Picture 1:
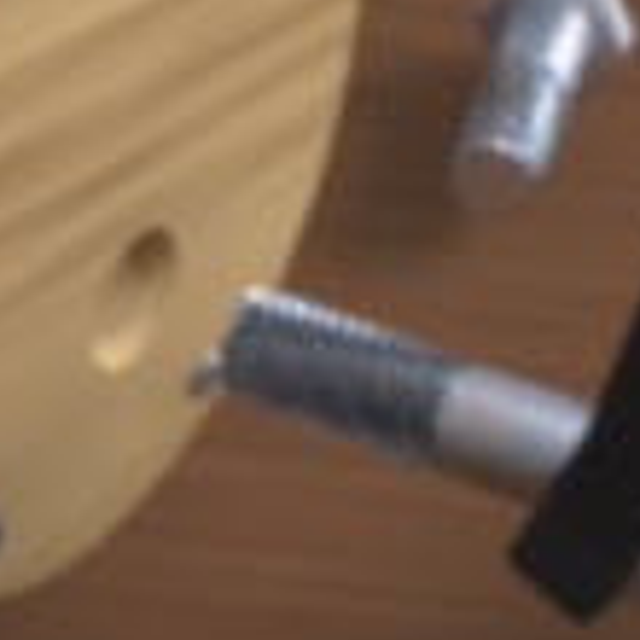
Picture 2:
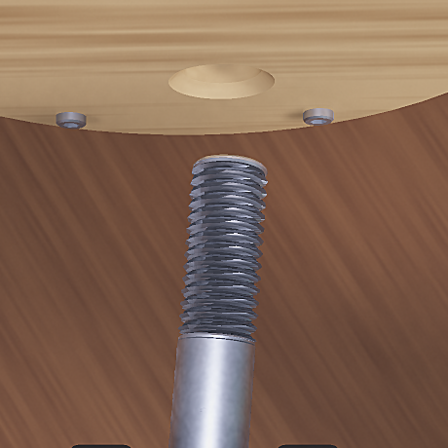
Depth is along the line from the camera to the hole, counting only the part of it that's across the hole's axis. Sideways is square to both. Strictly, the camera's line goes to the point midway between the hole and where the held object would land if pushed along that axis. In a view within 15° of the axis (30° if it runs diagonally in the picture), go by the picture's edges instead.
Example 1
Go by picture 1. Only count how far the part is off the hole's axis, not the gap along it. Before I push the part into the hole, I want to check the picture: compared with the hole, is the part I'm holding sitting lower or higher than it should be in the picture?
higher
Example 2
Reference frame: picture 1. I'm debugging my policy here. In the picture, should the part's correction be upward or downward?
Downward
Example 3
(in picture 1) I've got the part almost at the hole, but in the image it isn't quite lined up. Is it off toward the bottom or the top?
top
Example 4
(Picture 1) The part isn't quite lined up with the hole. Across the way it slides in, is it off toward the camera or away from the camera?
away
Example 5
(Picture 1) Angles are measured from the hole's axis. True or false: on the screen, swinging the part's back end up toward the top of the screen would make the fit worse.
True
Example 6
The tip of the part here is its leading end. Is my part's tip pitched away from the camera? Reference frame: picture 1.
Yes.
